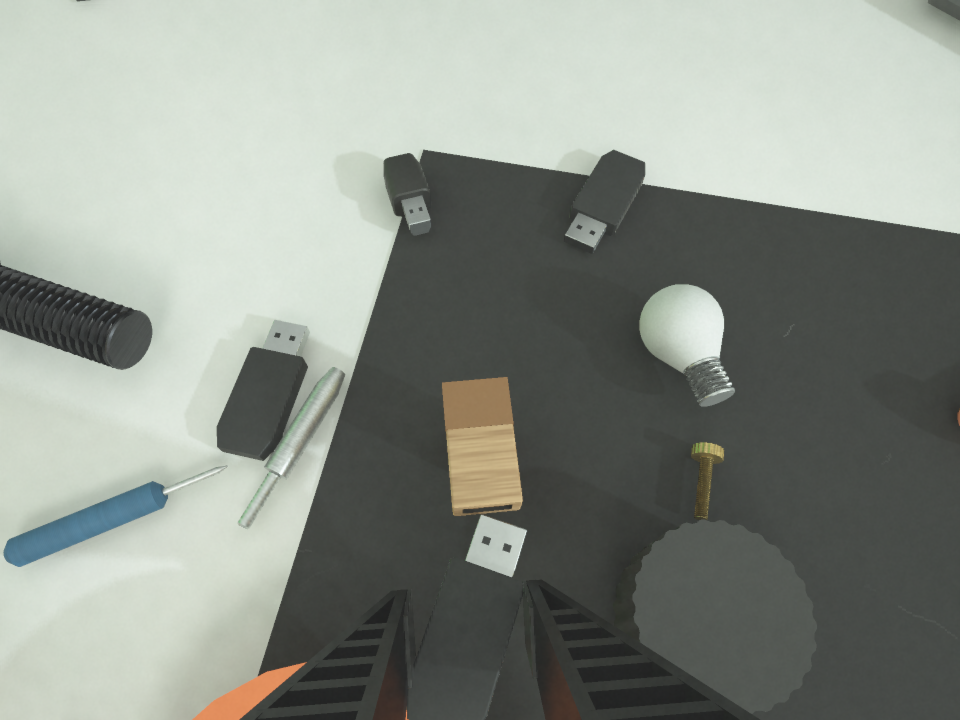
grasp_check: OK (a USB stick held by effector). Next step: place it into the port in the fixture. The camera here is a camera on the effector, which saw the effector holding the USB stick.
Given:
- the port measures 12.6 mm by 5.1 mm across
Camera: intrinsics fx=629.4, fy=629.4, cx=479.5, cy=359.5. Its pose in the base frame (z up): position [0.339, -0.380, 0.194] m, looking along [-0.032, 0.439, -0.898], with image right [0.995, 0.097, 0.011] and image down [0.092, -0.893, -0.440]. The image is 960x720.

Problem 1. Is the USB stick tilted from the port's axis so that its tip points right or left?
right
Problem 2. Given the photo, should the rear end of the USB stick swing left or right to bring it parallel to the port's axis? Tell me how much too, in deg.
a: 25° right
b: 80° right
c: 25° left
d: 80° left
a
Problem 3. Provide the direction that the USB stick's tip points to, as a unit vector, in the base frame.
[0.23, 0.97, 0.03]
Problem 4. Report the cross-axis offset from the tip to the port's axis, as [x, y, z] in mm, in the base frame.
[-3.6, -0.7, -0.3]
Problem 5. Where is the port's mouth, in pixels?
(487, 509)
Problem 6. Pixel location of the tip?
(503, 523)
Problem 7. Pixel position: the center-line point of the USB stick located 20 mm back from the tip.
(477, 604)
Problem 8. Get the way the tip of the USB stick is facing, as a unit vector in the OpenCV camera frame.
[0.32, -0.86, 0.39]
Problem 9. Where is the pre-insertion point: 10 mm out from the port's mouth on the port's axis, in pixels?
(491, 549)
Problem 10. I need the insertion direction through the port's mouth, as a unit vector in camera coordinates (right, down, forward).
[-0.10, -0.89, 0.44]
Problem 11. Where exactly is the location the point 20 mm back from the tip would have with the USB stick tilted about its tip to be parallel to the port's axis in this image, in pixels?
(513, 608)
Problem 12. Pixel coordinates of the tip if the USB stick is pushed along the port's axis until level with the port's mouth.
(501, 507)
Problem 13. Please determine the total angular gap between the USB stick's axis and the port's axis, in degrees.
25
